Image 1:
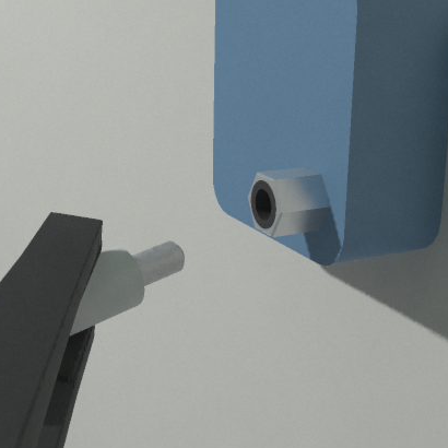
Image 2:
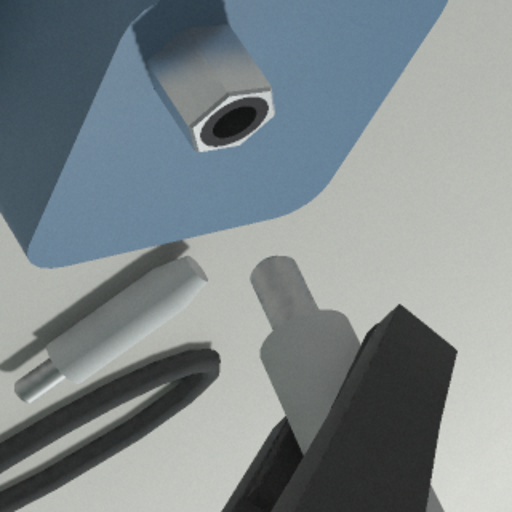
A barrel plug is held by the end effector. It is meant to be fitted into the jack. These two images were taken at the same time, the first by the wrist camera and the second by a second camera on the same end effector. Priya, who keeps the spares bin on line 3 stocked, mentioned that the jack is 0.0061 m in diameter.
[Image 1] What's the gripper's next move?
Swing the barrel plug's rear end 11 degrees toward the top of the picture and 11 degrees further from the camera, pivoting on its tip. Move the barrel plug 7 mm toward the top of the picture and 9 mm further from the camera. Then push it straight in.
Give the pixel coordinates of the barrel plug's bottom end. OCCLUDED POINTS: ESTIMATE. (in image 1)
[177, 254]
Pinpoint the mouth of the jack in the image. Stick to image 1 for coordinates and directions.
[263, 204]
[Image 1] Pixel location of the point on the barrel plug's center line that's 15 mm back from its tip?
[104, 284]
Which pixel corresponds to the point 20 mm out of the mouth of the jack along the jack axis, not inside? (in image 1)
[169, 216]
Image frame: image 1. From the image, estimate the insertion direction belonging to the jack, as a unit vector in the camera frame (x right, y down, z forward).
[0.88, -0.11, 0.46]
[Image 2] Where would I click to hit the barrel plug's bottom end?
[271, 267]
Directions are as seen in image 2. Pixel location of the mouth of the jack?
[234, 121]
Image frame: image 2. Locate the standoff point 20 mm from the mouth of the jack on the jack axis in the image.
[316, 244]
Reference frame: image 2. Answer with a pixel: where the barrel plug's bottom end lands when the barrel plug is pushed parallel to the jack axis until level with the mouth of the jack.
[171, 114]
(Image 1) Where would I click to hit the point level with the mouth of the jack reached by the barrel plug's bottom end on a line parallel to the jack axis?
[291, 237]
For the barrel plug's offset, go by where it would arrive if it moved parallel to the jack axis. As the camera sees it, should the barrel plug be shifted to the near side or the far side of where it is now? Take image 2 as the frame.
the far side
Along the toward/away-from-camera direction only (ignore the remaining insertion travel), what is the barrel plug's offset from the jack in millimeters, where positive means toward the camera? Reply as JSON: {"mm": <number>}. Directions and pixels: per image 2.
{"mm": 9}
